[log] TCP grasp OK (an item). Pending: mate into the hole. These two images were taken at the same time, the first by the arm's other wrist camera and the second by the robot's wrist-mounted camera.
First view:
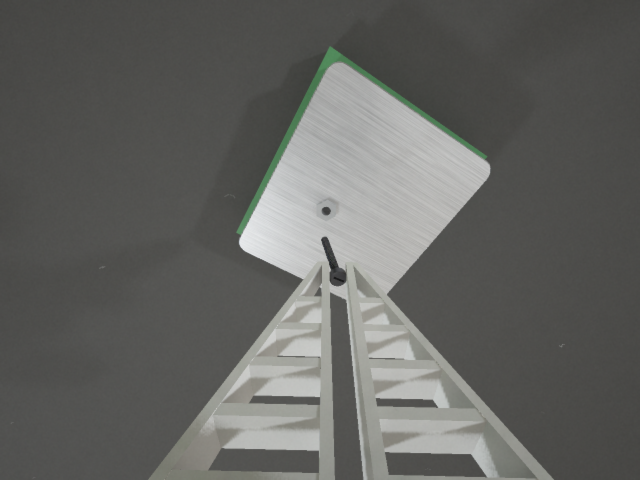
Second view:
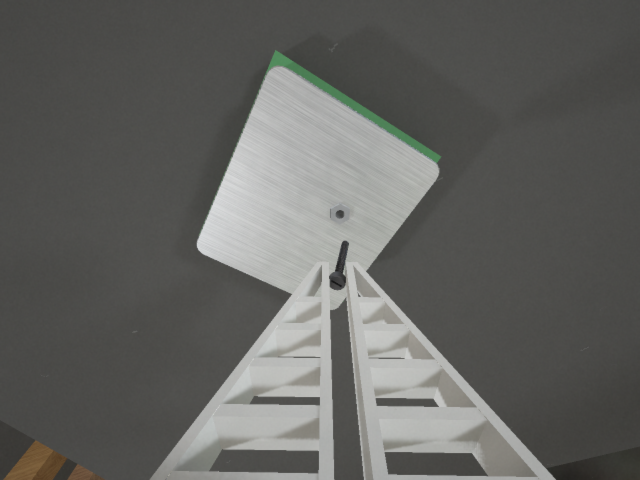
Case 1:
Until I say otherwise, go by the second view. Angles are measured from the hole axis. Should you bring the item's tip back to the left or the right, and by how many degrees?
The left, 9.4°
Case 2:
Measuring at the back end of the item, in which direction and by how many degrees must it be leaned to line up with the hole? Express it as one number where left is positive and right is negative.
-9.4°
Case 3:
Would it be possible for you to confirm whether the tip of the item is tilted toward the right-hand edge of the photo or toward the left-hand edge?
It is tilted toward the right-hand edge.
